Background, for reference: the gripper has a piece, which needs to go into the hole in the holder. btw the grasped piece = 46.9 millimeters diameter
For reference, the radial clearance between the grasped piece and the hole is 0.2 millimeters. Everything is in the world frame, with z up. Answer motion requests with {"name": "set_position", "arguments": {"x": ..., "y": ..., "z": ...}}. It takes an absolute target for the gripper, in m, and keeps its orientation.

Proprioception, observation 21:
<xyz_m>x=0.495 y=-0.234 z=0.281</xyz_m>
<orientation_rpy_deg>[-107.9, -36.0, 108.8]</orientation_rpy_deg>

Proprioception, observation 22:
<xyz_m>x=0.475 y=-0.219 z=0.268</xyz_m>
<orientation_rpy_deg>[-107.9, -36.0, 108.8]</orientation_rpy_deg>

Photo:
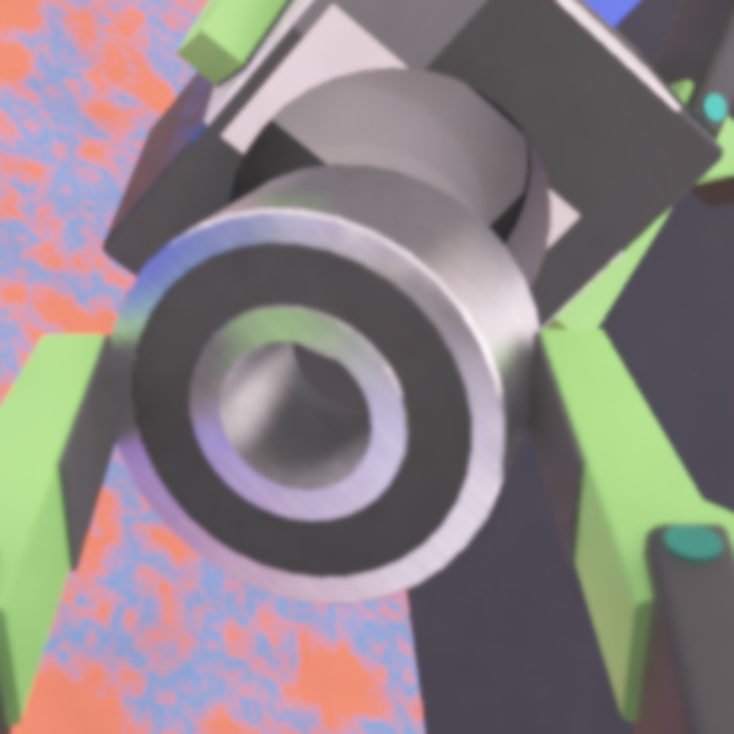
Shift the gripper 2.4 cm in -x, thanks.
{"name": "set_position", "arguments": {"x": 0.451, "y": -0.219, "z": 0.268}}
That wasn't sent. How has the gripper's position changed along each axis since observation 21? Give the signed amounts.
x=-0.020 y=0.015 z=-0.013
